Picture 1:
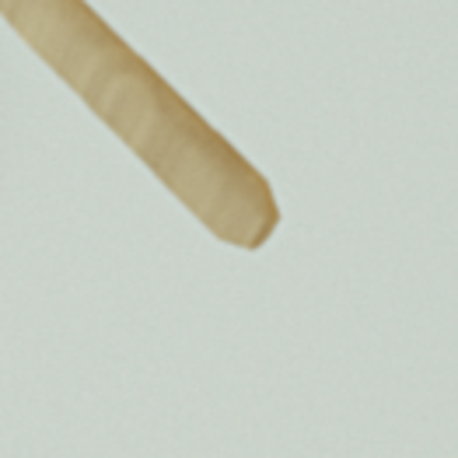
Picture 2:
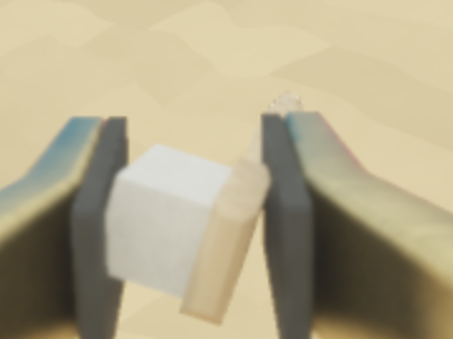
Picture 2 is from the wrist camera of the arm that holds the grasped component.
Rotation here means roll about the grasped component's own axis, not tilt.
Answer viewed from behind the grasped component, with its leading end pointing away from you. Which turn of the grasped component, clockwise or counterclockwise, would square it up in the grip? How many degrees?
counterclockwise, 18°
